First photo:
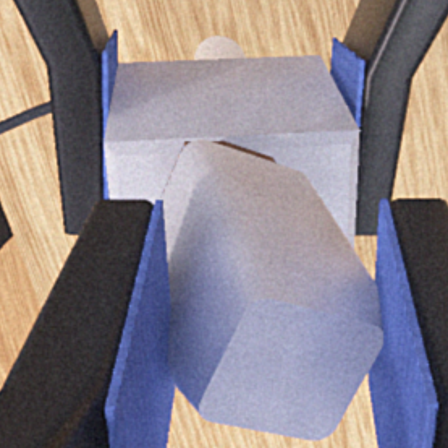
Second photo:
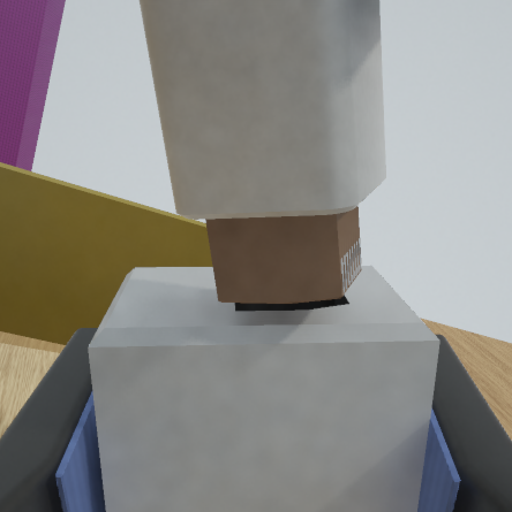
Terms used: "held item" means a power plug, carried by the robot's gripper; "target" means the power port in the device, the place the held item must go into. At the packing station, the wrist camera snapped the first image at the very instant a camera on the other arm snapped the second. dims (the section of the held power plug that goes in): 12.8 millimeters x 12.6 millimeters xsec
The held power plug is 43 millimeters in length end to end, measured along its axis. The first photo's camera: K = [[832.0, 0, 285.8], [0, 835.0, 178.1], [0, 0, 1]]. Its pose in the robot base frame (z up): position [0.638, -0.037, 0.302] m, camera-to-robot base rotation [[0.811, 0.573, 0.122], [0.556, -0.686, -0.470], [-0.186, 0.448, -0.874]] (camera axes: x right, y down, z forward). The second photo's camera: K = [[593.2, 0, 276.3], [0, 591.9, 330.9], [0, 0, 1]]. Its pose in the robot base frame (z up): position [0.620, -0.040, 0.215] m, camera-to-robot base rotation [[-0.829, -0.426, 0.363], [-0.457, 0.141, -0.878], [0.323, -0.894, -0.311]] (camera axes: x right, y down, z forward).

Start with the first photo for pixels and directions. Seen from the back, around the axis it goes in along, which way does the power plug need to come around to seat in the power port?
Counterclockwise
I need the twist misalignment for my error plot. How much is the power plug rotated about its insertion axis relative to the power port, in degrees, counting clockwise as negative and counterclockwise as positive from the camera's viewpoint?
-25.2°
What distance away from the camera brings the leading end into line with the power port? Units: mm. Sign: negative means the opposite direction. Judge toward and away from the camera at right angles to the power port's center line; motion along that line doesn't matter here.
8.2
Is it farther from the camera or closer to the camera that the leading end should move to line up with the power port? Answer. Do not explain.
Farther
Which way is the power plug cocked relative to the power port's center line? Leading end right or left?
Left
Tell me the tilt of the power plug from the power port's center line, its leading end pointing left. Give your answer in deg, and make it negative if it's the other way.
7.2
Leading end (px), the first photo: [214, 181]
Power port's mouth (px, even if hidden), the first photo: [213, 220]
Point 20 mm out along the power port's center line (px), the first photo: [221, 296]
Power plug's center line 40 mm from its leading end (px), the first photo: [285, 355]
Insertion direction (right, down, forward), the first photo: [-0.13, -0.45, 0.89]
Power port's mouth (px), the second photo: [288, 292]
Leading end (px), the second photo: [295, 284]
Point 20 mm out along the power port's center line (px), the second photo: [292, 123]
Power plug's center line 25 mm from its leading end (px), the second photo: [269, 31]
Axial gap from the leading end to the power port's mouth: 3.6 mm
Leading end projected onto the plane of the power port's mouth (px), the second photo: [294, 314]
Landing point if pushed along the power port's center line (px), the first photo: [213, 170]
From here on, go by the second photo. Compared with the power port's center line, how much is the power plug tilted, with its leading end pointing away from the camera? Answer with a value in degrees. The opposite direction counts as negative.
1.2
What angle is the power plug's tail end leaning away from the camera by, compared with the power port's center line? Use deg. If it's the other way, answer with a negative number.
-1.2
